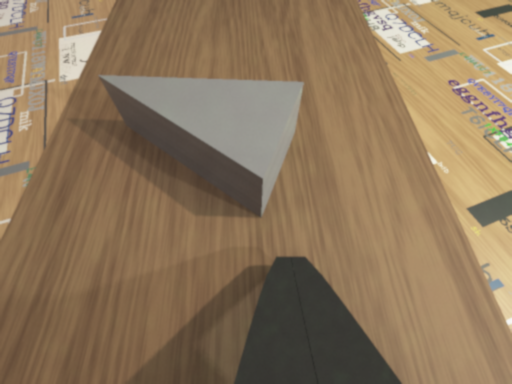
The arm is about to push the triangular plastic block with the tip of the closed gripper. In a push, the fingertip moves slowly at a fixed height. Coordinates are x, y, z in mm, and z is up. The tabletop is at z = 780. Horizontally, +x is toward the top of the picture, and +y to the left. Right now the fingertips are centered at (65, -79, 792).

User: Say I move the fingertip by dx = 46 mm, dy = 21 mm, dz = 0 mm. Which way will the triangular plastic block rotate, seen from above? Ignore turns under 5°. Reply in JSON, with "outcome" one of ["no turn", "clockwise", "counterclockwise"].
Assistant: {"outcome": "no turn"}
